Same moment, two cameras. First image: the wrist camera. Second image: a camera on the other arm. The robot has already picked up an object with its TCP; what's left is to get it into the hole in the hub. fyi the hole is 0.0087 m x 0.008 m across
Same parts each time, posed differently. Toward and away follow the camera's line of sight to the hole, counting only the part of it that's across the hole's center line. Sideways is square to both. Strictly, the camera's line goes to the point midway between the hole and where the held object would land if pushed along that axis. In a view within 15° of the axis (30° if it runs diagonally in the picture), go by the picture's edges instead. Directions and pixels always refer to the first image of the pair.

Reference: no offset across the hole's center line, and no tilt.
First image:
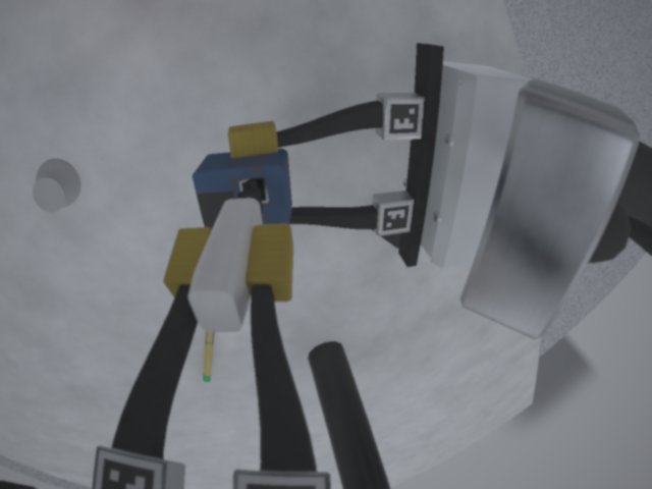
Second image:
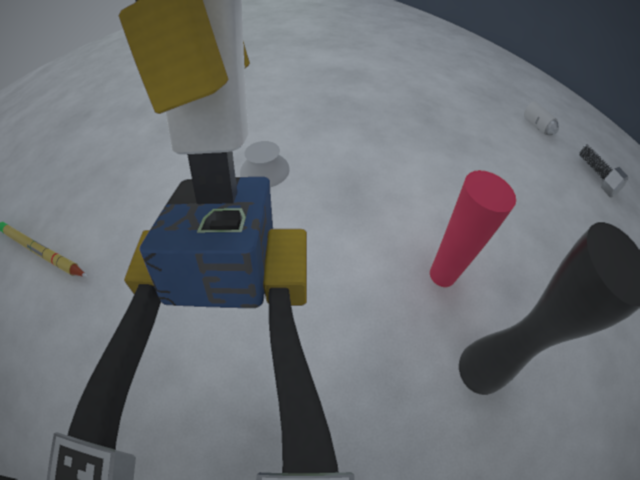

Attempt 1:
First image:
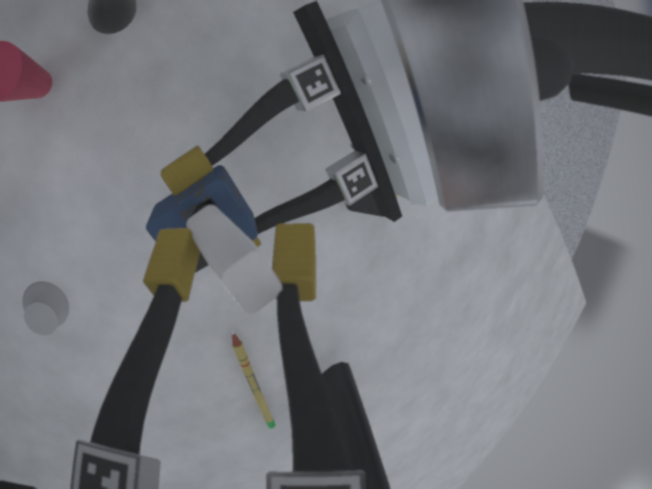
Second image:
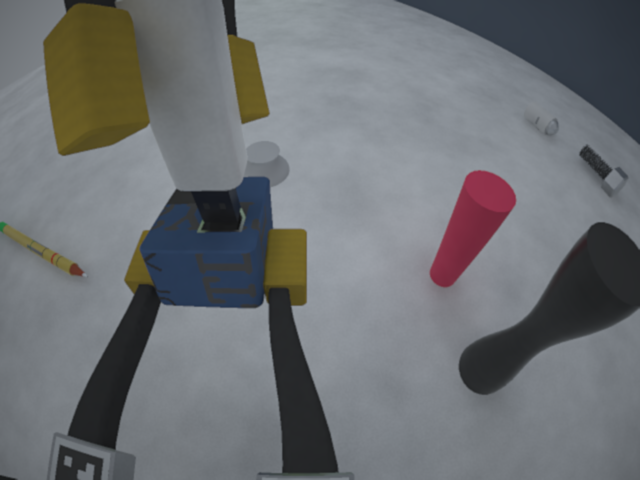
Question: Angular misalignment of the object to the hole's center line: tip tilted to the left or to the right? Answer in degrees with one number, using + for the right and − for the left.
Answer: -14
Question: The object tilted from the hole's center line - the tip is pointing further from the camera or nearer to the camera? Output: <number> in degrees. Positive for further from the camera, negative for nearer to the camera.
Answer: +11
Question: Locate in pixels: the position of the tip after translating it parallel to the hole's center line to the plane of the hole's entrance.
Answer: (201, 217)

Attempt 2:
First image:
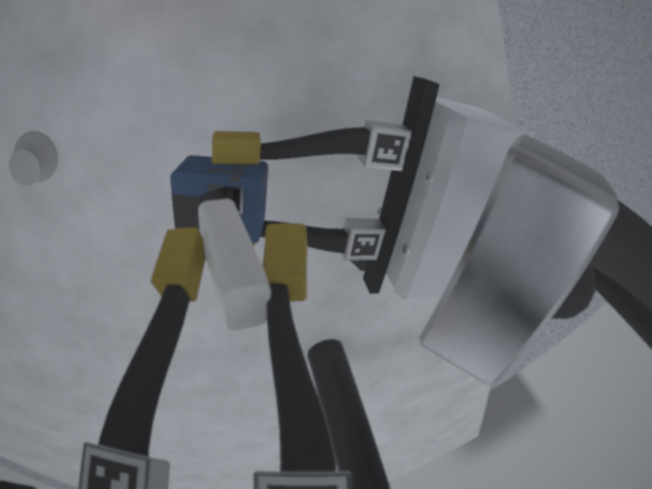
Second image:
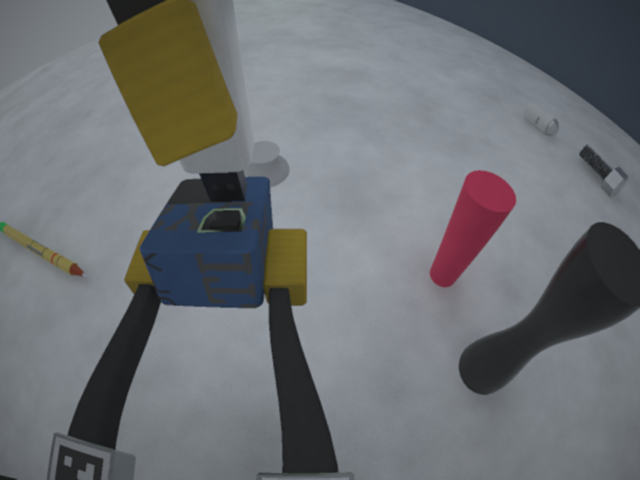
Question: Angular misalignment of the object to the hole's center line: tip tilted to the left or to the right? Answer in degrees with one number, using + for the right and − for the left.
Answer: -22
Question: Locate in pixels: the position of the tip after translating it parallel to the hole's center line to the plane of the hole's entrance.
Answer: (214, 195)

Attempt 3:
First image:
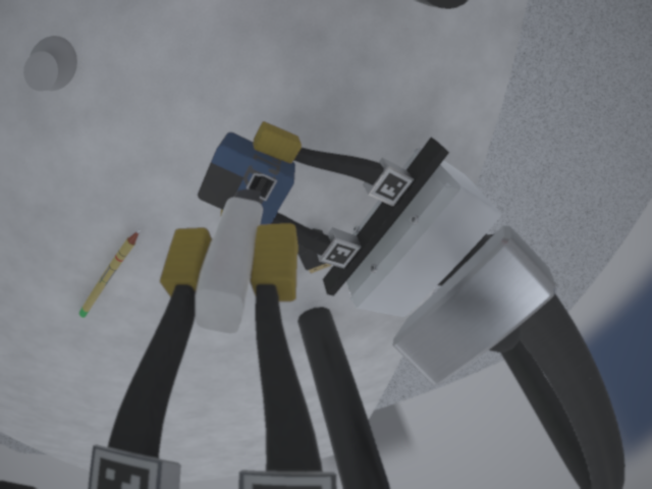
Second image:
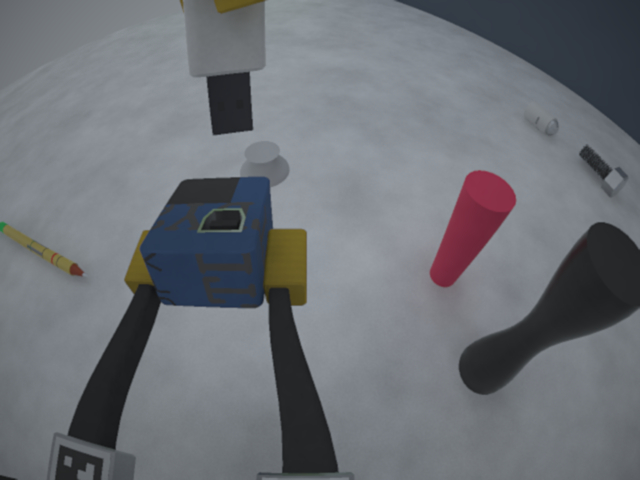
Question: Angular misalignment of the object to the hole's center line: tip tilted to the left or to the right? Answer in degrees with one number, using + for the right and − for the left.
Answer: 0
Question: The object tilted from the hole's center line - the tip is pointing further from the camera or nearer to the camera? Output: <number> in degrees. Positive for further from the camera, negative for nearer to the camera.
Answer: 0
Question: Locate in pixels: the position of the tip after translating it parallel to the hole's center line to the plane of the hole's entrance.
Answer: (256, 174)
